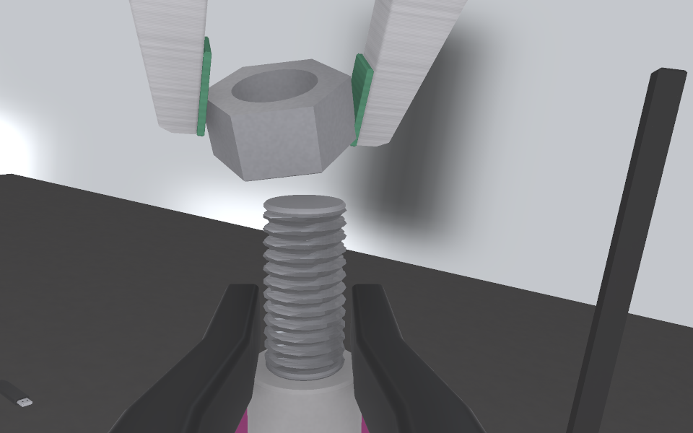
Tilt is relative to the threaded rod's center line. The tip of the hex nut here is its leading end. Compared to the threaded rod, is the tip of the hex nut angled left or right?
Right.

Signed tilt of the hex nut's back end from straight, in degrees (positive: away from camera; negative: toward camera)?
-20°

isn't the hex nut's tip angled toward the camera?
no

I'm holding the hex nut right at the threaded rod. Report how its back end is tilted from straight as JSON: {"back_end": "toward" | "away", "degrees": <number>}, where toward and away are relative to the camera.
{"back_end": "toward", "degrees": 20}

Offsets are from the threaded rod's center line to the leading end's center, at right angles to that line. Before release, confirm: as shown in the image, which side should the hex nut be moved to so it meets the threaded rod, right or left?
Right

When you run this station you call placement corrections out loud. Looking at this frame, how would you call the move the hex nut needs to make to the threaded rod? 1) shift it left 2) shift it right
2

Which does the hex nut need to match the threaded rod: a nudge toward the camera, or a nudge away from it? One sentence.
It needs a nudge toward the camera.

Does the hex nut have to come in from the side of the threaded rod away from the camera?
Yes

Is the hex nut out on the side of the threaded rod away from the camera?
Yes
